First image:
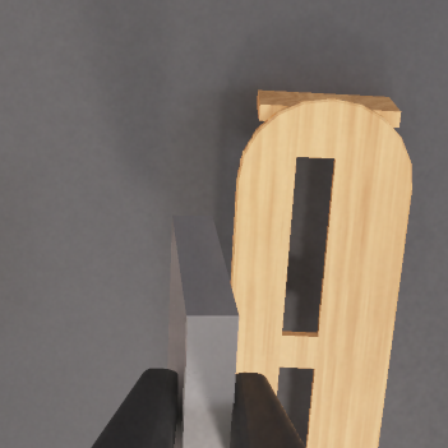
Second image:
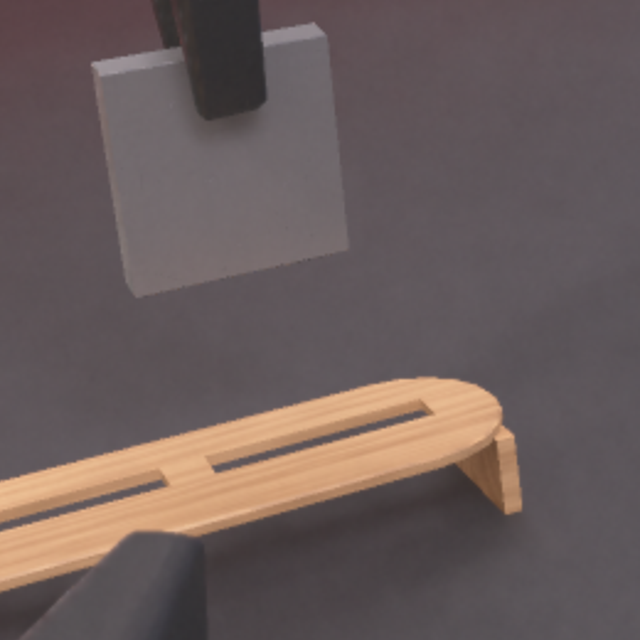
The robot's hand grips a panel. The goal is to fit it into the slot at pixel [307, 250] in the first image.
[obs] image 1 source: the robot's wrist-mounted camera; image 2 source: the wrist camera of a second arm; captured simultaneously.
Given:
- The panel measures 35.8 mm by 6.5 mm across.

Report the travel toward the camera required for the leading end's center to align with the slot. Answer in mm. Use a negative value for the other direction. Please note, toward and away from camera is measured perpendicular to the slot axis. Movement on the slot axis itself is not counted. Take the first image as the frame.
1.4
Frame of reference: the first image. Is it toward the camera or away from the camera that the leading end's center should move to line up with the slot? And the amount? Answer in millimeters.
Toward, 1.4 mm
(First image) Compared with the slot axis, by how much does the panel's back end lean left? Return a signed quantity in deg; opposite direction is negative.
-6
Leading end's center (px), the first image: (188, 316)
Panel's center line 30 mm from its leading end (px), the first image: (201, 410)
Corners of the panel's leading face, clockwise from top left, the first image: (172, 214), (212, 215), (203, 408), (166, 409)
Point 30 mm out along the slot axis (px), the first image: (323, 318)
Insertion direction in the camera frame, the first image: [0.00, -0.36, 0.93]
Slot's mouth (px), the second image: (321, 435)
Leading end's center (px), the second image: (238, 266)
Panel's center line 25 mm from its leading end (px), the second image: (220, 125)
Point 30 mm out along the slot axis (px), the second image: (294, 260)
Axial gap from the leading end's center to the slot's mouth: 23.1 mm
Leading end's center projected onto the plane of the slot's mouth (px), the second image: (259, 394)
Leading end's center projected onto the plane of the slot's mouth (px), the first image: (193, 264)
